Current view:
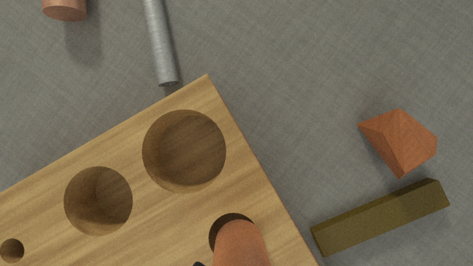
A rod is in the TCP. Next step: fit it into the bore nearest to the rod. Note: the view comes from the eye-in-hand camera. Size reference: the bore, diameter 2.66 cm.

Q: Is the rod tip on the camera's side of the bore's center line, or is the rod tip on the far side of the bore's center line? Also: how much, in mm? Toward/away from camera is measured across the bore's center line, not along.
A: far side, 2.1 mm
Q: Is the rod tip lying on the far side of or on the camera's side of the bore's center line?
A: far side
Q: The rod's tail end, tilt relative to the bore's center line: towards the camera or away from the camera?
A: away
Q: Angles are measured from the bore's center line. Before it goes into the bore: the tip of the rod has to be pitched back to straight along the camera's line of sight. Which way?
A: Away from the lens
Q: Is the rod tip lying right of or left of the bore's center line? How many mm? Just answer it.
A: right, 3.1 mm
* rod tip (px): (239, 243)
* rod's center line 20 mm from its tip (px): (240, 260)
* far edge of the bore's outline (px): (233, 263)
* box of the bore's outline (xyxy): [208, 213, 258, 263]
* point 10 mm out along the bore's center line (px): (233, 244)
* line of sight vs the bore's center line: 18°
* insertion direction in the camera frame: [0.01, 0.03, 1.00]
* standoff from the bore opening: 1.9 mm
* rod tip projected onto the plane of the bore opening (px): (239, 242)
